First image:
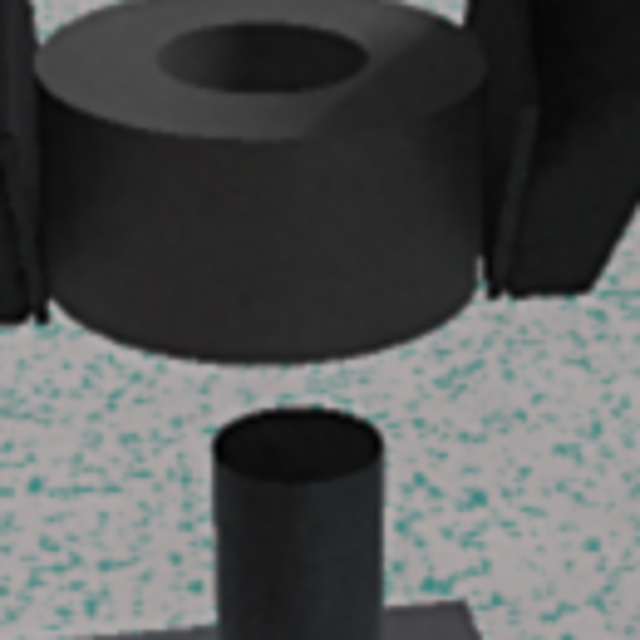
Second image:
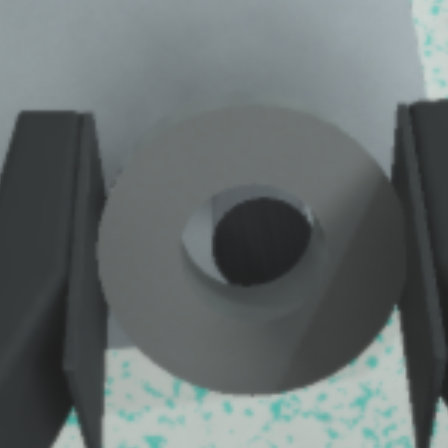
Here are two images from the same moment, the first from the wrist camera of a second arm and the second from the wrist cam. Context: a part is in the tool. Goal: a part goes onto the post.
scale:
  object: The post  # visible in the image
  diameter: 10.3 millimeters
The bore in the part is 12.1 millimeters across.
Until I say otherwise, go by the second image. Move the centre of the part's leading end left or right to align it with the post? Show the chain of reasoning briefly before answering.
Leading end at (246, 224), post at (263, 246)
Gap along the axis ≈ 9.1 mm
Pushed straight on, it lands at (244, 208)
Its miss has a component of 19.5 px left
Scale that way ≈ 10.18 px/mm
Offset = 19.5 / 10.18 = 1.9 mm
So: right
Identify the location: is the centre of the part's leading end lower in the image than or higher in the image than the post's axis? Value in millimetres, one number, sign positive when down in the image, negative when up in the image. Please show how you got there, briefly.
Leading end at (246, 224), post at (263, 246)
Gap along the axis ≈ 9.1 mm
Pushed straight on, it lands at (244, 208)
Its miss has a component of 38.4 px up in the image
Scale that way ≈ 9.59 px/mm
Offset = 38.4 / 9.59 = 4.0 mm
So: -4.0
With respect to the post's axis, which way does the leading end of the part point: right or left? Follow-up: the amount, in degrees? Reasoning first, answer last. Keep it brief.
Leading end at (246, 224)
10 mm back along its center line: (251, 245)
If it were straight, that would be at (249, 245)
The difference has a component of 2.4 px right
At about 11.88 px/mm, that's 2.4 / 11.88 = 0.2 mm
Its rear end leans asin(0.2 / 10) = 1° that way, so its leading end points left
So: left, 1 degree
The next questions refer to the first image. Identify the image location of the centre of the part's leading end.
(261, 275)
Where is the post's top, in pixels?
(297, 444)
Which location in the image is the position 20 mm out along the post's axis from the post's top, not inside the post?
(292, 122)
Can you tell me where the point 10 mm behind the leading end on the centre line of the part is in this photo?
(261, 114)
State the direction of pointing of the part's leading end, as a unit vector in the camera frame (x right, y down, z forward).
[0.00, 0.87, 0.49]
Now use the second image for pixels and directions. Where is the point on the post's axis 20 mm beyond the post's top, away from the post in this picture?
(272, 291)
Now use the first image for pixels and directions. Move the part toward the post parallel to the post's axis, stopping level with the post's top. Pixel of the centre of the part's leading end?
(264, 414)
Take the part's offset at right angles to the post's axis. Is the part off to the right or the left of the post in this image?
The left
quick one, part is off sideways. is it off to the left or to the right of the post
to the left
